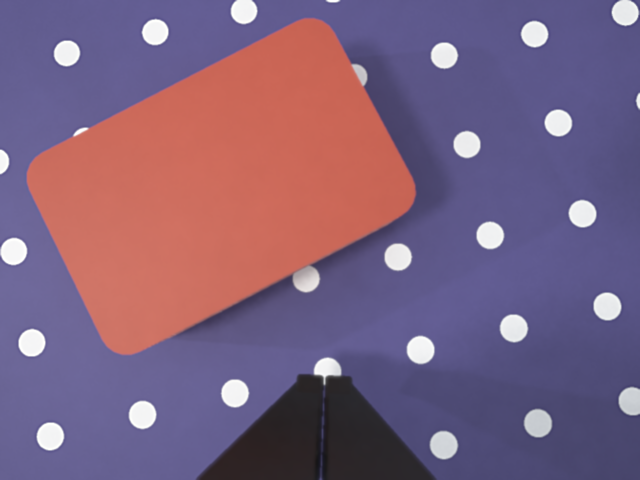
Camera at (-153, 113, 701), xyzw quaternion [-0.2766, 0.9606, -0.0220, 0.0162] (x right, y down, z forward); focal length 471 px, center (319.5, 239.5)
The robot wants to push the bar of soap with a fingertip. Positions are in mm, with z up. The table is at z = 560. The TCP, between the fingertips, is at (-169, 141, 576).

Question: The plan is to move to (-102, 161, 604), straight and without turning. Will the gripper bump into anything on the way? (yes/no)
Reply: no

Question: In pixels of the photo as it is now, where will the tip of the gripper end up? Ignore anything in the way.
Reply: (2, 326)

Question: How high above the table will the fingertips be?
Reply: 44 mm

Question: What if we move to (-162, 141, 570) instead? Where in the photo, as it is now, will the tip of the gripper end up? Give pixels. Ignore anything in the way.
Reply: (303, 366)

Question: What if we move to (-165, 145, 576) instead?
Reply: (303, 390)
